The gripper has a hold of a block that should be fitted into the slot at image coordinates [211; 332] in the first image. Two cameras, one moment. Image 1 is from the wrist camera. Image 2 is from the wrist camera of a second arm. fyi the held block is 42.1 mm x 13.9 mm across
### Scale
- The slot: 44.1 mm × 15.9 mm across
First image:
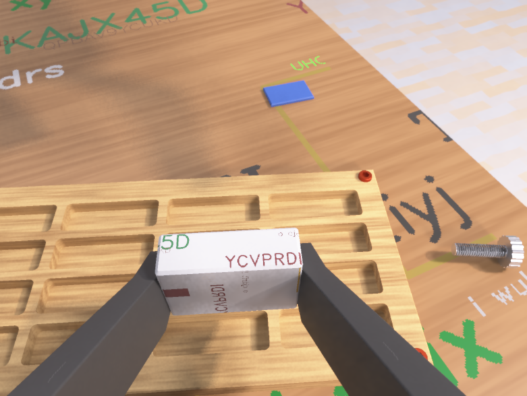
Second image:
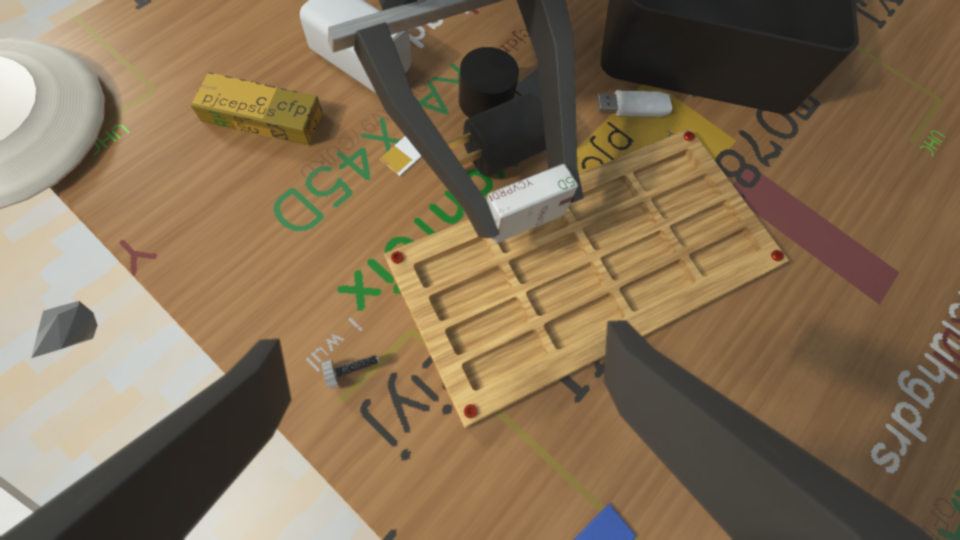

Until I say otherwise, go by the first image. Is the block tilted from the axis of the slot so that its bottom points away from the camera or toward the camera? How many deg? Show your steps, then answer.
If it were straight, the block would be seen about 27° from end-on
It's seen about 26° from end-on
Its top leans 27 - 26 = 1° toward the camera, so its bottom points away from the camera
Final answer: away, 1 degree

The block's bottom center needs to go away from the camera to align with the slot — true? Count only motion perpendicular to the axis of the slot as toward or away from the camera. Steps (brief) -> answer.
The first image: bottom at [234, 294], slot at [211, 332]
The second image: bottom at [524, 218], slot at [531, 228]
Let g be the gap along the axis, d the offset away from the first image's camera, and s the offset to the right in the first image
s ≈ 10.6 mm
In the first image it looks 10.2 mm out along the axis: 0.39 g + 0.92 d - 0.07 s = 10.2
In the second image it looks 3.5 mm out along the axis: 0.47 g - 0.49 d - 0.73 s = 3.5
Solving: g = 25.2 mm, d = 1.2 mm
Final answer: no

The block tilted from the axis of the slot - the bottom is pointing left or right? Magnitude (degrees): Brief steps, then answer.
Bottom at [234, 294]
20 mm back along its center line: [230, 265]
If it were straight, that would be at [230, 264]
The difference has a component of 0.2 px left
At about 3.24 px/mm, that's 0.2 / 3.24 = 0.1 mm
Its top leans asin(0.1 / 20) = 0° that way
Final answer: 0 degrees
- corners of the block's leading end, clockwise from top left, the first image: [177, 281], [290, 275], [294, 306], [174, 314]
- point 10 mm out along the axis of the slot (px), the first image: [209, 322]
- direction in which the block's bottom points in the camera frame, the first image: [0.00, 0.62, 0.78]
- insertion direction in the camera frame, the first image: [0.00, 0.64, 0.77]
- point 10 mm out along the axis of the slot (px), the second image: [534, 220]
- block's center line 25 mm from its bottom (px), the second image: [532, 193]
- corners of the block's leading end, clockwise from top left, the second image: [485, 223], [552, 195], [563, 213], [495, 242]
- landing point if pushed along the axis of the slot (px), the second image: [518, 239]
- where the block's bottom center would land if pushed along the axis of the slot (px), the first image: [238, 323]
